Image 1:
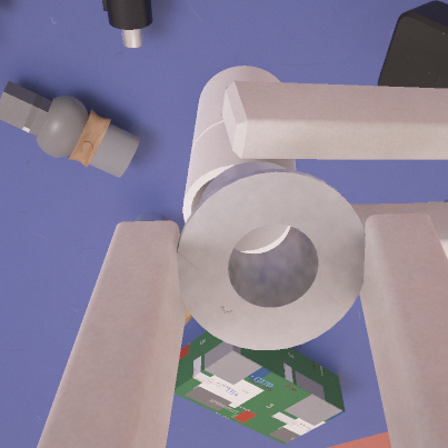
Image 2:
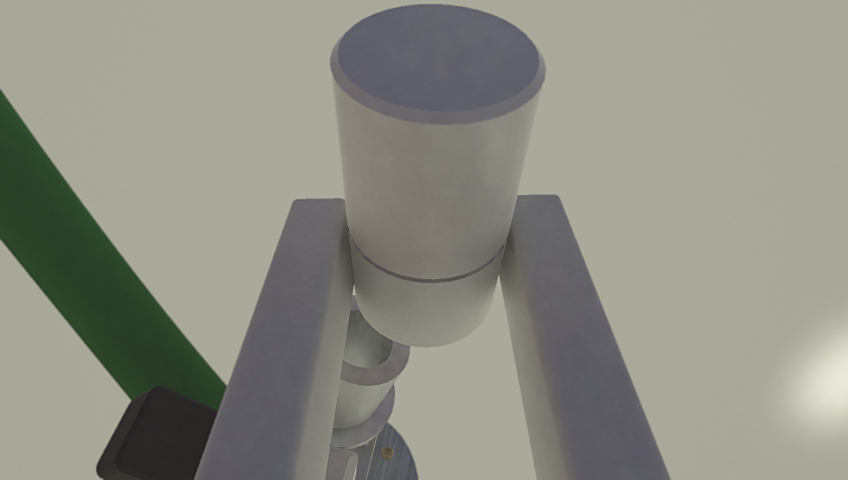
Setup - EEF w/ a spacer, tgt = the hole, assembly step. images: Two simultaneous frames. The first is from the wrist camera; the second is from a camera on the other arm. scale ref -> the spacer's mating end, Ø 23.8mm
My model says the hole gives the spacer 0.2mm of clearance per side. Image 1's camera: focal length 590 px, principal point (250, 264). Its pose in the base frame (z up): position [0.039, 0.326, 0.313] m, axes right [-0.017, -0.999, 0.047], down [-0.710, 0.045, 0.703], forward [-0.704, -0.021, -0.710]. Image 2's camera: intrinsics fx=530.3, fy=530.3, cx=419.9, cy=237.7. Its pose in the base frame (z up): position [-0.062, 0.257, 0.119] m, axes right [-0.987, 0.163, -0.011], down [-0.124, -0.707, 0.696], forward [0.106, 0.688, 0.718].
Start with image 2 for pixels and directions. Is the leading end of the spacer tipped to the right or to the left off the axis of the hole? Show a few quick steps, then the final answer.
Leading end at (361, 337)
10 mm back along its center line: (348, 360)
If it were straight, that would be at (363, 358)
The difference has a component of 14.6 px to the left
At about 4.19 px/mm, that's 14.6 / 4.19 = 3.5 mm
Its tail end leans asin(3.5 / 10) = 20° that way, so its leading end points to the right
=> Right
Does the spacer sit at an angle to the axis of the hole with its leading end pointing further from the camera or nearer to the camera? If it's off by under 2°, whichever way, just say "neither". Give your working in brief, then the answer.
Leading end at (361, 337)
10 mm back along its center line: (348, 360)
If it were straight, that would be at (363, 358)
The difference has a component of 2.2 px nearer to the camera
At about 3.78 px/mm, that's 2.2 / 3.78 = 0.6 mm
Its tail end leans asin(0.6 / 10) = 3° that way, so its leading end points further from the camera
=> Further
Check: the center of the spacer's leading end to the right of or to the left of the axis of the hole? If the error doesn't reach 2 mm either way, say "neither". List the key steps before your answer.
Leading end at (361, 337), hole at (424, 285)
Gap along the axis ≈ 18.6 mm
Pushed straight in, it lands at (356, 290)
Its miss has a component of 68.0 px to the left
Scale that way ≈ 4.97 px/mm
Offset = 68.0 / 4.97 = 13.7 mm
=> Left
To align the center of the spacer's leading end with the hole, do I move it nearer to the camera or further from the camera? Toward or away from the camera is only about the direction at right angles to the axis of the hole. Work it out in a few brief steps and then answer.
Image 2: leading end at (361, 337), hole at (424, 285)
Image 1: leading end at (255, 219), hole at (241, 213)
Let g be the gap along the axis, d the offset away from image 2's camera, and s the offset to the right in image 2
s ≈ -13.7 mm
In image 2 it looks 12.6 mm out along the axis: 0.58 g - 0.81 d - 0.09 s = 12.6
In image 1 it looks 2.9 mm across the axis (right is positive): -0.99 d - 0.16 s = 2.9
Solving: g = 18.6 mm, d = -0.7 mm
=> Further
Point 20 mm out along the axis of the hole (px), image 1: (239, 271)
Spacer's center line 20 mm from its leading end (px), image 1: (270, 257)
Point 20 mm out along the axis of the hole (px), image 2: (421, 336)
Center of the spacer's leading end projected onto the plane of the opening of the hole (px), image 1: (255, 167)
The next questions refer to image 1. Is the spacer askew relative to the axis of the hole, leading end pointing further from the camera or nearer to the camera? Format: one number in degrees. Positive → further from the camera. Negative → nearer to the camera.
19
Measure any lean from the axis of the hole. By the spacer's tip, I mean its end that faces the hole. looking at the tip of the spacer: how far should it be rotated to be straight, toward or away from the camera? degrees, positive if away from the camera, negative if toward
-19°
